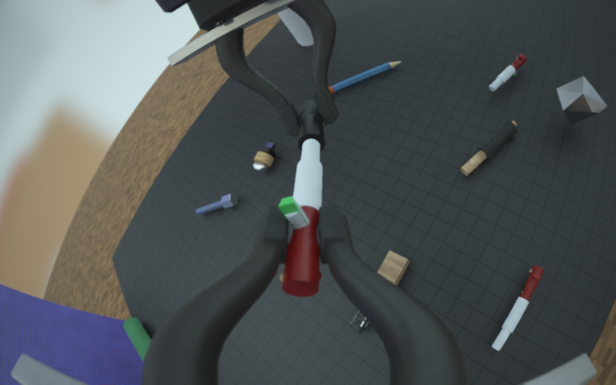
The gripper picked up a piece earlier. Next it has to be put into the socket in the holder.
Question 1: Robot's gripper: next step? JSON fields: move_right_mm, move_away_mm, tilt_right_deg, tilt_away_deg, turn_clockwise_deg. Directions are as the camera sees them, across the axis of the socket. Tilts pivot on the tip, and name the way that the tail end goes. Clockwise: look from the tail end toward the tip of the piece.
{"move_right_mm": 0.0, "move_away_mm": 6.6, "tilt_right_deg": 3, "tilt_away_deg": 2, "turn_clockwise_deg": 0}
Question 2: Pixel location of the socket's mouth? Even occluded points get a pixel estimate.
(311, 144)
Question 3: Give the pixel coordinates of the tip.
(311, 144)
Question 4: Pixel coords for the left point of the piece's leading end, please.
(304, 144)
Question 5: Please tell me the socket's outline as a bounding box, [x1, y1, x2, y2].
[303, 137, 319, 151]
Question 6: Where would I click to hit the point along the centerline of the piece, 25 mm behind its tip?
(308, 184)
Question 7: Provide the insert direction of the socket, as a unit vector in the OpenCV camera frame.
[-0.01, -0.71, 0.70]
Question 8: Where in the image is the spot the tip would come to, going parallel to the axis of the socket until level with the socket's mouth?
(311, 132)
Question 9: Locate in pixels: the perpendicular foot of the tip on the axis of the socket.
(312, 157)
